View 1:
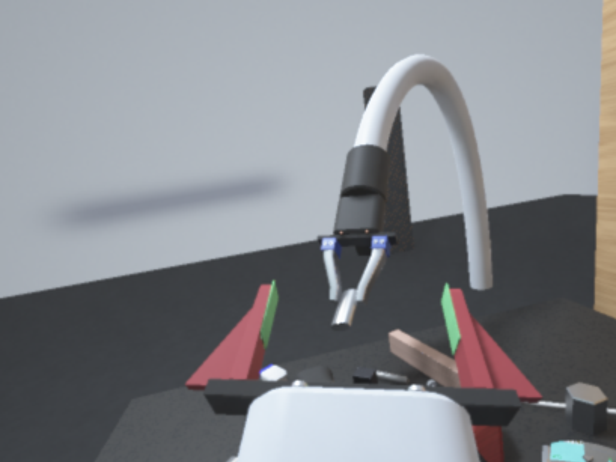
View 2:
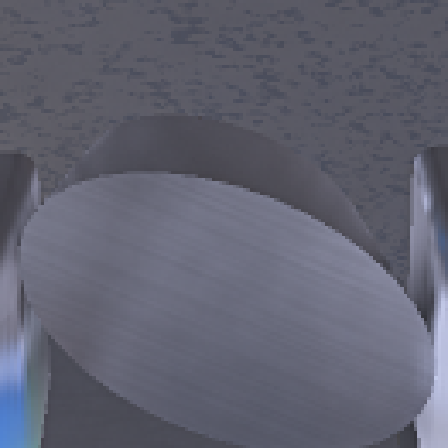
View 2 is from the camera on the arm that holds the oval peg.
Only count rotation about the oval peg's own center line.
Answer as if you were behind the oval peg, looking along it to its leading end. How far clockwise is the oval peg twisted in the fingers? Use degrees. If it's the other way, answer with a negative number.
23

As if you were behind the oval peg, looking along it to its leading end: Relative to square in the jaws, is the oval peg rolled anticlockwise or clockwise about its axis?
Clockwise

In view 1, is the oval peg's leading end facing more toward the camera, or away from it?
Toward

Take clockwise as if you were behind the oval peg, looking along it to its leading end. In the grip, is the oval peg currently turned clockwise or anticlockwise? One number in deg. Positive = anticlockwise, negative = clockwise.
-23

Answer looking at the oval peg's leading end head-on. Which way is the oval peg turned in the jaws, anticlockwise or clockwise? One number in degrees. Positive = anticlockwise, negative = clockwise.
23
